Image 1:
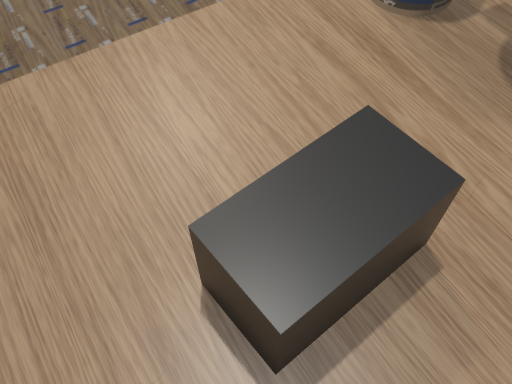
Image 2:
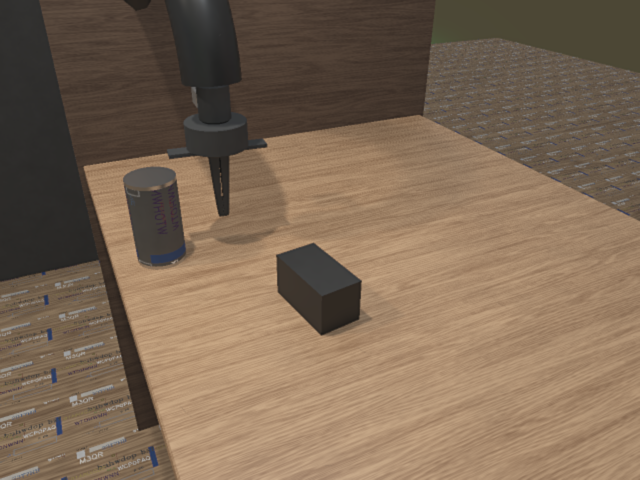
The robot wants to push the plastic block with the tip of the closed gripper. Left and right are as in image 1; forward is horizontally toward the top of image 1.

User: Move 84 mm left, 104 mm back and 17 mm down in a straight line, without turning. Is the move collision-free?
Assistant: Yes.
